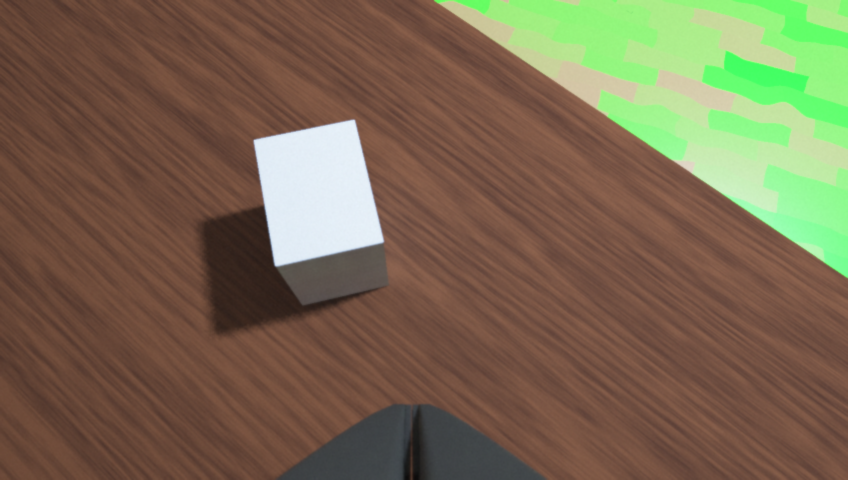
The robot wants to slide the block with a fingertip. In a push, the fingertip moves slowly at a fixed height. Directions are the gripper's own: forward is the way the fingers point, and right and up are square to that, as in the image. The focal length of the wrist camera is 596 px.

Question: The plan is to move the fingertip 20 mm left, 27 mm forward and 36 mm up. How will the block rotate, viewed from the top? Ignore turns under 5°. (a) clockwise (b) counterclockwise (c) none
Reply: c
